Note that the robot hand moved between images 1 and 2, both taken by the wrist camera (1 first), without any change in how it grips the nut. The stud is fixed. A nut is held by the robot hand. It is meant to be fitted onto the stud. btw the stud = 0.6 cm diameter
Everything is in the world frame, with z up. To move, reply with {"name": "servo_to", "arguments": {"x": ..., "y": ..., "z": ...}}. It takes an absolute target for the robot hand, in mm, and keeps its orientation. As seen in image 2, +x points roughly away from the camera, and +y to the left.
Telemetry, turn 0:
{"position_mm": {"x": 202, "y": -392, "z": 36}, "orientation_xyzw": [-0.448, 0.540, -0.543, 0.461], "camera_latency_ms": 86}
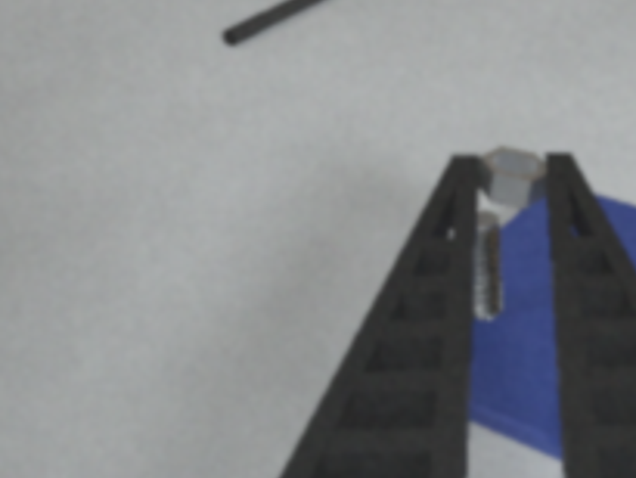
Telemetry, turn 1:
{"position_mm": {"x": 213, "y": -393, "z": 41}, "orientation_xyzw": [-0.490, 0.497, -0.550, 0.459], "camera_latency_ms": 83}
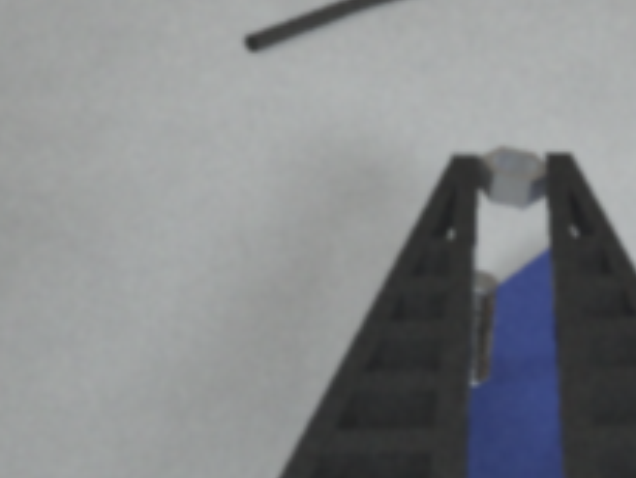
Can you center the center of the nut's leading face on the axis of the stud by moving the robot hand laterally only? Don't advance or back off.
{"name": "servo_to", "arguments": {"x": 211, "y": -389, "z": 41}}

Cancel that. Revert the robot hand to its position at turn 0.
{"name": "servo_to", "arguments": {"x": 202, "y": -392, "z": 36}}
